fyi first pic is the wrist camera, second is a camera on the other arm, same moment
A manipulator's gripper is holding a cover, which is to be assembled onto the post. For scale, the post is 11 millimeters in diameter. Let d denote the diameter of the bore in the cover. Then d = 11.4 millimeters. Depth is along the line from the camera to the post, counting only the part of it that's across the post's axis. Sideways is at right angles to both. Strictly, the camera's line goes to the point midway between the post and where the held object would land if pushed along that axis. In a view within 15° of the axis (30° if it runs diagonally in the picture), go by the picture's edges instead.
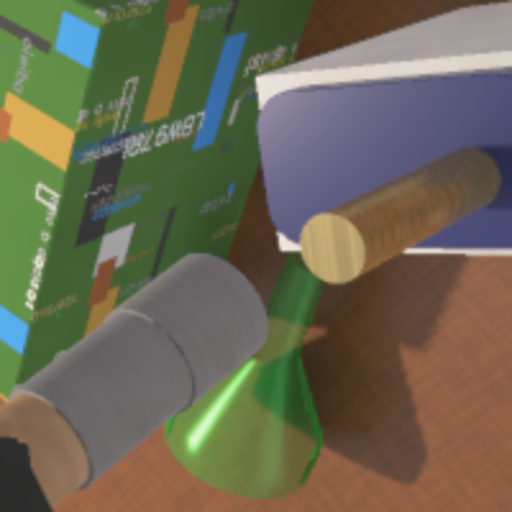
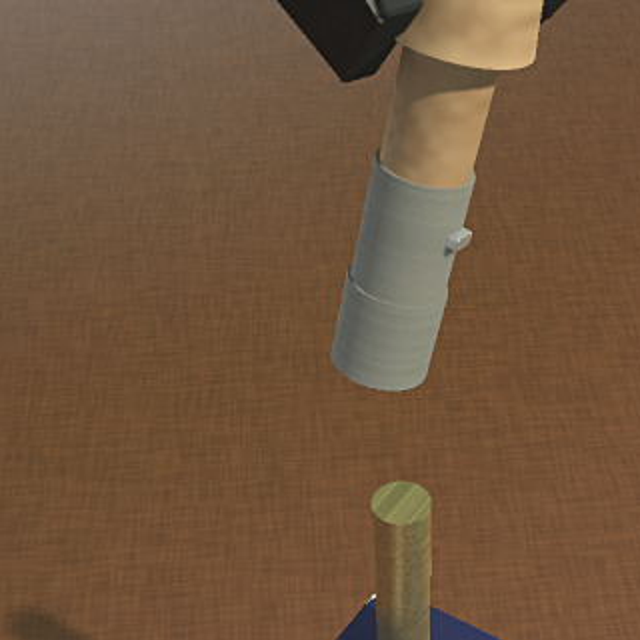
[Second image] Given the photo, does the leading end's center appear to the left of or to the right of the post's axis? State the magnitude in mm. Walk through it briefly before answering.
Leading end at (378,364), post at (401,502)
Gap along the axis ≈ 31.8 mm
Pushed straight on, it lands at (383,502)
Its miss has a component of 18.0 px to the left
Scale that way ≈ 5.5 px/mm
Offset = 18.0 / 5.5 = 3.3 mm
Answer: 3.3 mm left
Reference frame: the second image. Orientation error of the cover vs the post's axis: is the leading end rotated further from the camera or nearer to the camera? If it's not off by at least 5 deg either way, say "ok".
nearer
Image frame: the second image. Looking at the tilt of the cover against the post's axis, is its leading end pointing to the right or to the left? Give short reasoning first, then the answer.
Leading end at (378,364)
50 mm back along its center line: (455,38)
If it were straight, that would be at (368,51)
The difference has a component of 88.7 px to the right
At about 7.8 px/mm, that's 88.7 / 7.8 = 11.4 mm
Its rear end leans asin(11.4 / 50) = 13° that way, so its leading end points to the left
Answer: left
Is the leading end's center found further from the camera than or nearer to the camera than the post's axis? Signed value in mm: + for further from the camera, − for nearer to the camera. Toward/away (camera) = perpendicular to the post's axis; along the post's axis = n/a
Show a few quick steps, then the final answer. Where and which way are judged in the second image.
The second image: leading end at (378,364), post at (401,502)
The first image: leading end at (221,303), post at (332,248)
Let g be the gap along the axis, d the offset away from the second image's camera, and s the offset to the right in the second image
s ≈ -3.3 mm
In the second image it looks 22.1 mm out along the axis: 0.69 g + 0.72 d + 0.01 s = 22.1
In the first image it looks -0.3 mm across the axis (down is positive): 0.99 d + 0.15 s = -0.3
Solving: g = 31.9 mm, d = 0.2 mm
Answer: 0.2
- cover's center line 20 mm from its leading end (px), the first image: (119,383)
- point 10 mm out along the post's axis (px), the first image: (295,267)
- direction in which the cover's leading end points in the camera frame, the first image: [0.73, -0.50, 0.46]
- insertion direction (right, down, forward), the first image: [0.73, -0.29, 0.62]
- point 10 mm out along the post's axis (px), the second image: (400,462)
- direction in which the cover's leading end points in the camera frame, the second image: [-0.20, 0.71, 0.67]
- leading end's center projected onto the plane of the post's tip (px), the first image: (347,238)
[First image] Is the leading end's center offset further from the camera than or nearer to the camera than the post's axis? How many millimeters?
3.3 mm nearer
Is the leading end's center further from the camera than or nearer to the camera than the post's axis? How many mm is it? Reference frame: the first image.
3.3 mm nearer
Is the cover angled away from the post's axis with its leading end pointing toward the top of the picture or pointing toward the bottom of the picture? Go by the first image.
up
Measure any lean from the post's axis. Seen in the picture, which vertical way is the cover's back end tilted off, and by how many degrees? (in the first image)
Down, 9°
